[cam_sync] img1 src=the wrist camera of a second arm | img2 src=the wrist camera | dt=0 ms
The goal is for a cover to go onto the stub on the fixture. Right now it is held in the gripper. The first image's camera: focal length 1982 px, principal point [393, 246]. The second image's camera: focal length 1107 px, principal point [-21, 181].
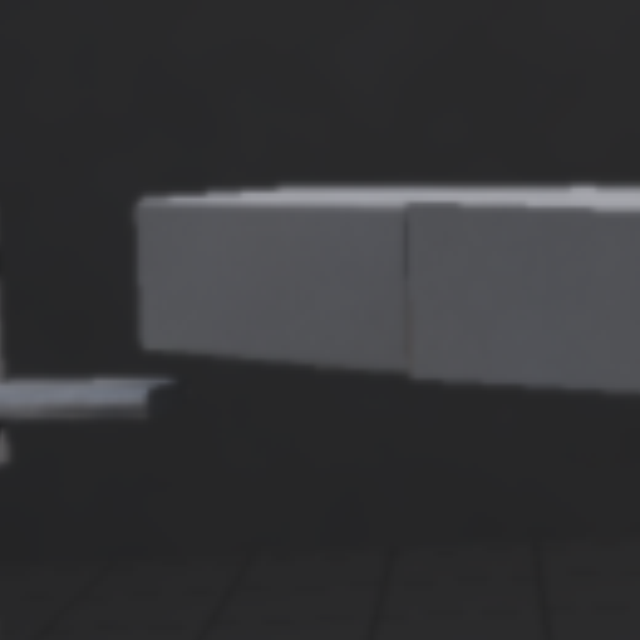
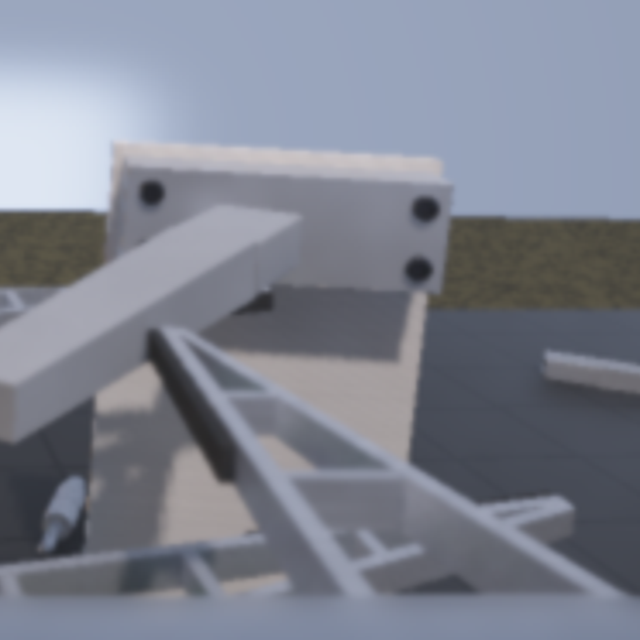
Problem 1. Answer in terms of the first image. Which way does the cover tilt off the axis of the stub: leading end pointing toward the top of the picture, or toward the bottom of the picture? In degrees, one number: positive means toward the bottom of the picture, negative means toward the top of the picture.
-4

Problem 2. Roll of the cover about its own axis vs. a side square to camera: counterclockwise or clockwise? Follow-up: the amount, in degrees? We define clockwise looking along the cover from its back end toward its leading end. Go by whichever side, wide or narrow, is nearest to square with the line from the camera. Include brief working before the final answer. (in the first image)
Across its leading end, its midline runs from [226, 194] to [231, 337]
Square to the camera, that would run from [232, 194] to [225, 338]
So it's rolled about 6° counterclockwise
Final answer: counterclockwise, 6 deg

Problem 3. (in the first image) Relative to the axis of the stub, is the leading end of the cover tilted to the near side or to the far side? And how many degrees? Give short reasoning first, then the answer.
If it were straight, the cover would be seen about 69° from end-on
It's seen about 41° from end-on
Its back end leans 69 - 41 = 28° to the near side, so its leading end points to the far side
Final answer: far side, 28 deg

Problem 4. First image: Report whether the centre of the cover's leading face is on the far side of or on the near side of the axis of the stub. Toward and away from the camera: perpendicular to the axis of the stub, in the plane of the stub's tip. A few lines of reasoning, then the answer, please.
The first image: leading end at [229, 266], stub at [168, 396]
The second image: leading end at [258, 234], stub at [253, 273]
Let g be the gap along the axis, d the offset away from the first image's camera, and s the offset downward in the first image
s ≈ -8.4 mm
In the first image it looks 4.0 mm out along the axis: 0.92 g + 0.38 d + 0.01 s = 4.0
In the second image it looks 4.5 mm across the axis (right is positive): 0.75 d - 0.67 s = 4.5
Solving: g = 5.1 mm, d = -1.5 mm
Final answer: near side

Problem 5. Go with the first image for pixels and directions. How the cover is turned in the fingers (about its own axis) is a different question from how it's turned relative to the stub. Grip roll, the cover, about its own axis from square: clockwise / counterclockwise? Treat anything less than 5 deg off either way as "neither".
neither

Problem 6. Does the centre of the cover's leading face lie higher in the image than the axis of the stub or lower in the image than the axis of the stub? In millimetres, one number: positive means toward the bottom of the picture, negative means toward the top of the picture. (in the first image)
-8.4

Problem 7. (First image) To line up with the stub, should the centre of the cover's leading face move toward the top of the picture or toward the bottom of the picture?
down
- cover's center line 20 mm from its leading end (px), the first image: [458, 276]
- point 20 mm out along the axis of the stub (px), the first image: [464, 389]
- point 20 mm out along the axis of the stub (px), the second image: [274, 303]
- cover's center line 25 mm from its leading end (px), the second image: [206, 265]
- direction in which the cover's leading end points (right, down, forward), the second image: [0.54, -0.16, 0.83]
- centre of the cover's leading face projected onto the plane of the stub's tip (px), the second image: [253, 228]
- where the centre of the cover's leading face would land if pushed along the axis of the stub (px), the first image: [156, 269]

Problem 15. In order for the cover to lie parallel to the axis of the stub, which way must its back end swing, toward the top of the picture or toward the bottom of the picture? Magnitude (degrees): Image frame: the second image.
up, 1 deg

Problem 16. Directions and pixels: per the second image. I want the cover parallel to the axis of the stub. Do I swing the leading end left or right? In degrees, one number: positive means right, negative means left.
-28

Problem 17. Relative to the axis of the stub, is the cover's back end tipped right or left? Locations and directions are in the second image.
left
